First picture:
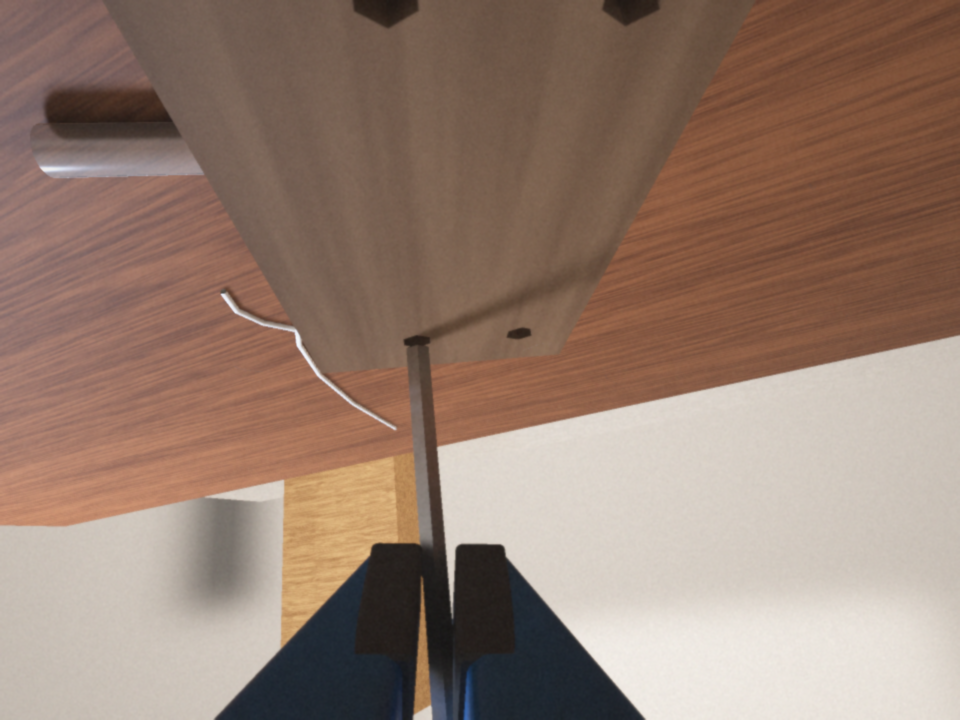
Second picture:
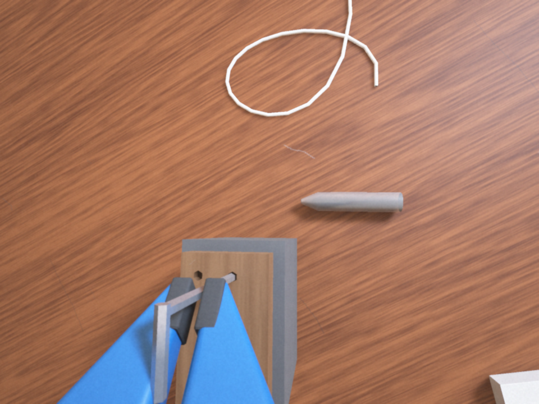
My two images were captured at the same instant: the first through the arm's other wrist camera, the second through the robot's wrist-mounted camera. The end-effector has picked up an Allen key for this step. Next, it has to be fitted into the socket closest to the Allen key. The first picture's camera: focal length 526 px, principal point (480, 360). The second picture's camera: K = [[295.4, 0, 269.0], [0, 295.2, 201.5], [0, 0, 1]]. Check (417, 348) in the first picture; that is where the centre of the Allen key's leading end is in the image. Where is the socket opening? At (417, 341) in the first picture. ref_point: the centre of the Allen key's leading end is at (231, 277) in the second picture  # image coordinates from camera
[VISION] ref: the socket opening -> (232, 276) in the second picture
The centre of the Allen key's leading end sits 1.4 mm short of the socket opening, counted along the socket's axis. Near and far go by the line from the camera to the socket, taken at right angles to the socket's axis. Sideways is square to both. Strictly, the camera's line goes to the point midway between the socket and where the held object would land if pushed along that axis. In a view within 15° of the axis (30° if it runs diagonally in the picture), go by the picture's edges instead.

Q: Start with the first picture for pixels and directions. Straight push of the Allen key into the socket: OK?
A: Yes. It's lined up and straight, so push it straight in.
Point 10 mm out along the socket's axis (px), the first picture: (421, 399)
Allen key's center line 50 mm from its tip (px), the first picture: (445, 709)
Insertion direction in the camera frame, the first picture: [-0.11, -0.92, 0.36]
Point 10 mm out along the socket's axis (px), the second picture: (225, 280)
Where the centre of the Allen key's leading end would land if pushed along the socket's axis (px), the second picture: (232, 277)
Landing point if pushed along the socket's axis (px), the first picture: (417, 341)
